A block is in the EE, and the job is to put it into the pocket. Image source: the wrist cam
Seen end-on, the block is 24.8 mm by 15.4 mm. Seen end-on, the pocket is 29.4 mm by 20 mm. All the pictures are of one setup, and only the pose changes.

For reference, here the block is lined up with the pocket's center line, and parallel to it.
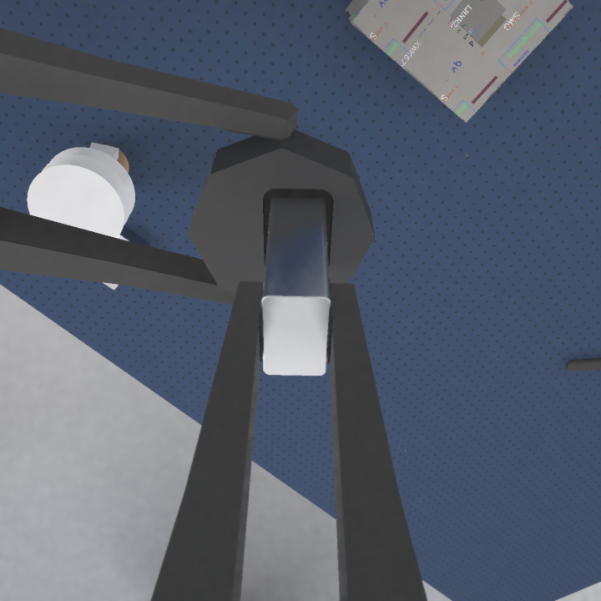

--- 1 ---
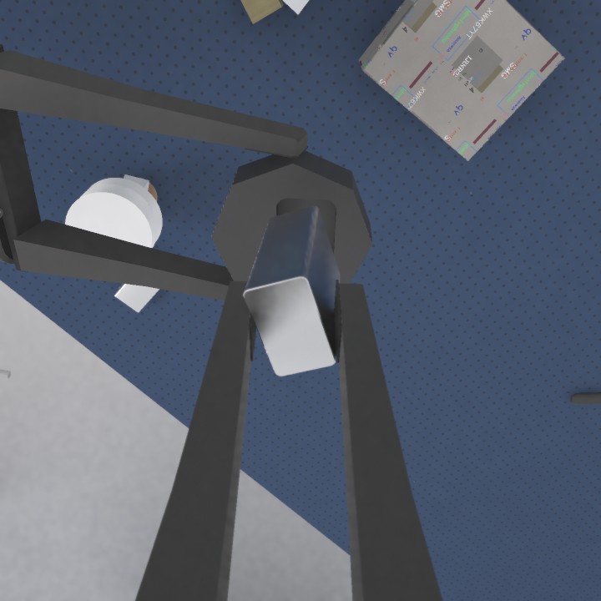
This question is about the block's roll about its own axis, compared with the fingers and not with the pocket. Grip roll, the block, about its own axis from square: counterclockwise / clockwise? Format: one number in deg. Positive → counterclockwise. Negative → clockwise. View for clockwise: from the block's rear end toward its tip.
19
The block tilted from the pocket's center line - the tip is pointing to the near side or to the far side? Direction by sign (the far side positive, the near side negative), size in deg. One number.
5
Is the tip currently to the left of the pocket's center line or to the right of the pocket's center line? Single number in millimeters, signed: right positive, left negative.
0
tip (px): (305, 249)
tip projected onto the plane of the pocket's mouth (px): (308, 212)
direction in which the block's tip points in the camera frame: [0.08, -0.49, 0.87]
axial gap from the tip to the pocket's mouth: 25 mm

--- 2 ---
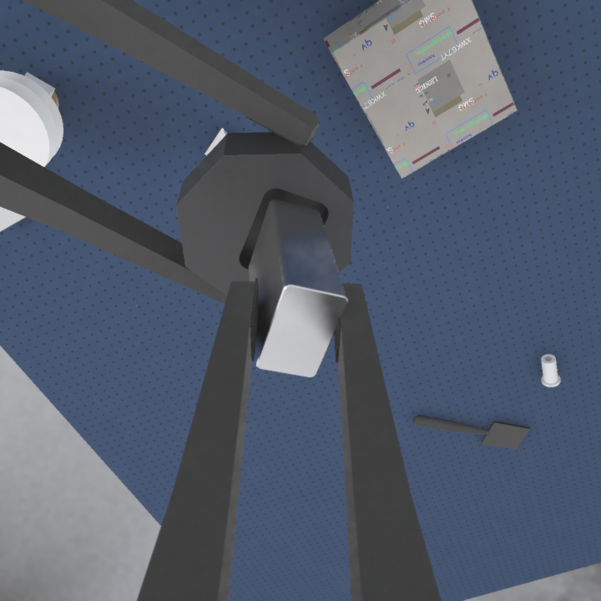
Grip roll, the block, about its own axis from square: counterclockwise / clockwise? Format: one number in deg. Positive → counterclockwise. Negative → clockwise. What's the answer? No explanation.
-17
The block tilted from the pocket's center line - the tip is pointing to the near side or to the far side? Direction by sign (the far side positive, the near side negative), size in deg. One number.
3
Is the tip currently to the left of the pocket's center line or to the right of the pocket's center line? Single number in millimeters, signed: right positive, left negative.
0
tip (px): (283, 241)
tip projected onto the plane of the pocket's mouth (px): (283, 235)
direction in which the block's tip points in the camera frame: [-0.11, -0.56, 0.82]
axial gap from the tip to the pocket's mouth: 3 mm

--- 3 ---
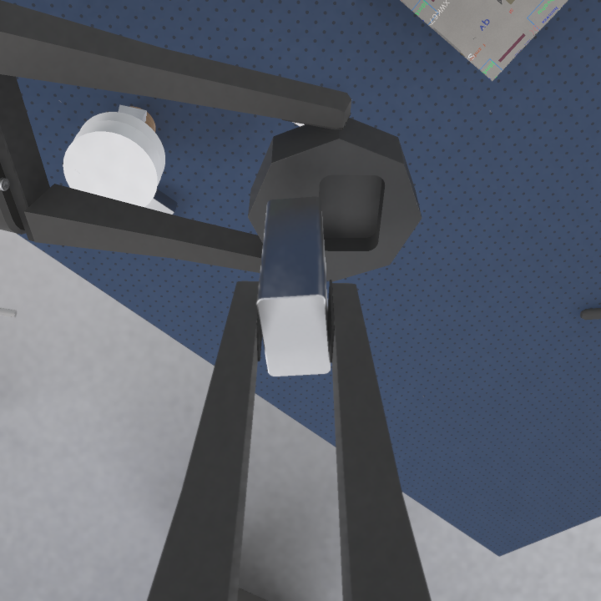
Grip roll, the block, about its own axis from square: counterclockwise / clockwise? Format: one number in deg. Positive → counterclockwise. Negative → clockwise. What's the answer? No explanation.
6
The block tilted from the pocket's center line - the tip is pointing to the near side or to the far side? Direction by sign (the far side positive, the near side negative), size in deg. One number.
6
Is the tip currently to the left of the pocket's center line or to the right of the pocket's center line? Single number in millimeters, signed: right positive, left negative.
-16
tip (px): (297, 235)
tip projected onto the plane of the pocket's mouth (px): (297, 204)
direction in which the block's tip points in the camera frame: [0.01, -0.62, 0.78]
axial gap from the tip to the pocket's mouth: 16 mm

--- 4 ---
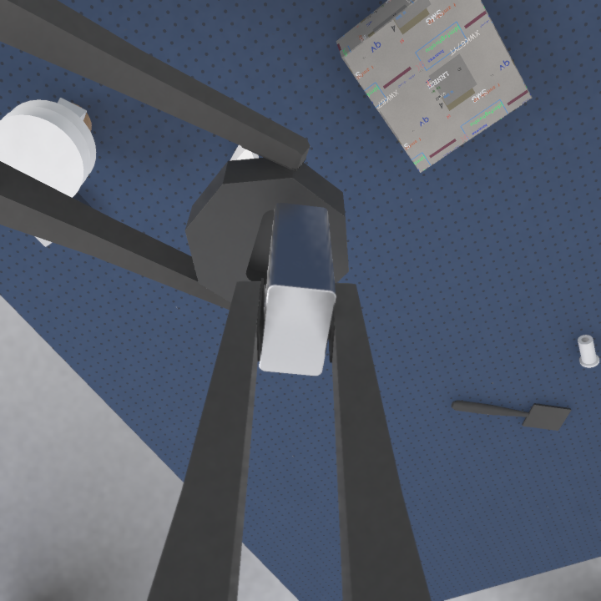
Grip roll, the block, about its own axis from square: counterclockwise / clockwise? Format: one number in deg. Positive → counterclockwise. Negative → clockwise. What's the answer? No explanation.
-6
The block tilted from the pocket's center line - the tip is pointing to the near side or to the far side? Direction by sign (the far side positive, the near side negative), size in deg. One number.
6
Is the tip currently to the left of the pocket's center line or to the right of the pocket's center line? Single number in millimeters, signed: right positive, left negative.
4
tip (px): (296, 243)
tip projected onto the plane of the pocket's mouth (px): (297, 219)
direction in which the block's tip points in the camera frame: [0.00, -0.55, 0.84]
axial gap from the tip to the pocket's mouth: 14 mm

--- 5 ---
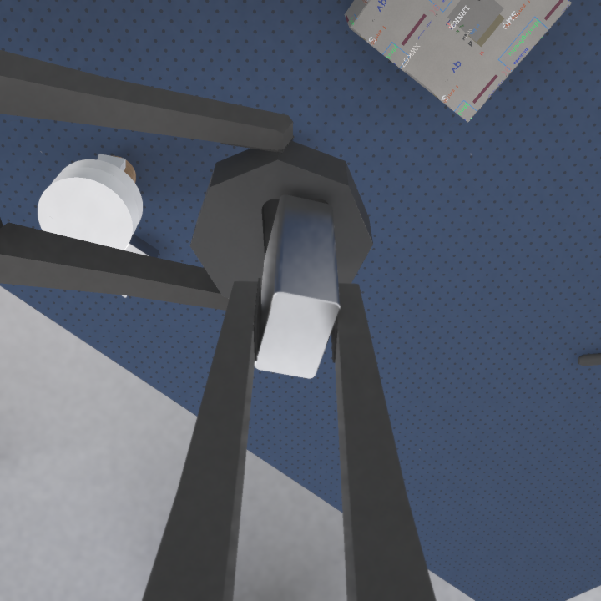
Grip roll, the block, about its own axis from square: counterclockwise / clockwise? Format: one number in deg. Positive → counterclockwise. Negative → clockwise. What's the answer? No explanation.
-13
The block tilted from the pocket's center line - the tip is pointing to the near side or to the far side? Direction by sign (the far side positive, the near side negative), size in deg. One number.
0
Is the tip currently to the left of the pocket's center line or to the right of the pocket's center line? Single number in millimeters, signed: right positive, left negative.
0
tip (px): (297, 235)
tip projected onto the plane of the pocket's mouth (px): (297, 231)
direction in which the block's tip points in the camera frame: [0.00, -0.62, 0.79]
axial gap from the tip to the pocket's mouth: 2 mm
